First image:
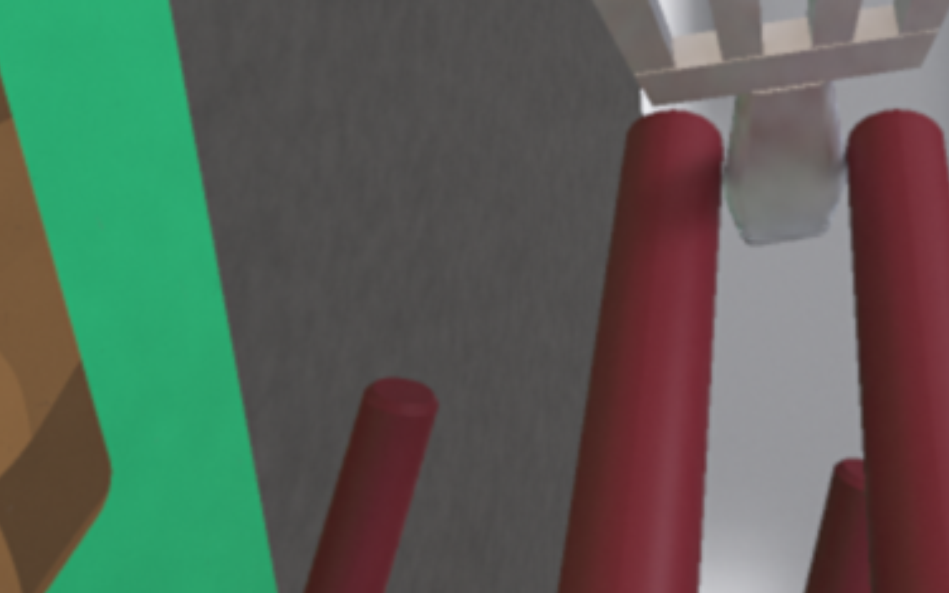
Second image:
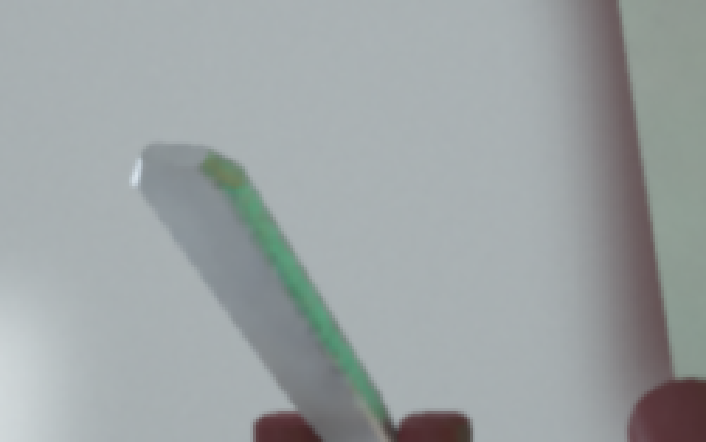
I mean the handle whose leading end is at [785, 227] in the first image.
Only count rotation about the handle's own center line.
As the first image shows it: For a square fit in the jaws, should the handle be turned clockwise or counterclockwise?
Clockwise
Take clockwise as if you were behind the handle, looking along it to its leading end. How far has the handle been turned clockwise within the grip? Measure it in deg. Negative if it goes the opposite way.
-9
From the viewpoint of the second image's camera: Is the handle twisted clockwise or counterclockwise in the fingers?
Clockwise
